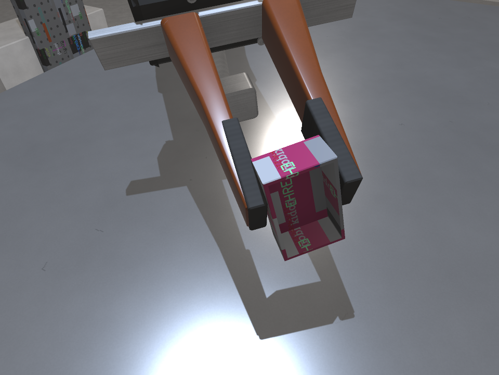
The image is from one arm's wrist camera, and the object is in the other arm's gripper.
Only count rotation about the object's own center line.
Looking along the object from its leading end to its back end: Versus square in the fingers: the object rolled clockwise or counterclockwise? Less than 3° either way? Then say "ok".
counterclockwise
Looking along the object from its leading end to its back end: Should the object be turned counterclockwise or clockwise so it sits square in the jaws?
clockwise
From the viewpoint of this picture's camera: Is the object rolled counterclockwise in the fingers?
yes
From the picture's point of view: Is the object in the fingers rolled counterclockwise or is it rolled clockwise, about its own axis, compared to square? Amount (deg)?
6° counterclockwise
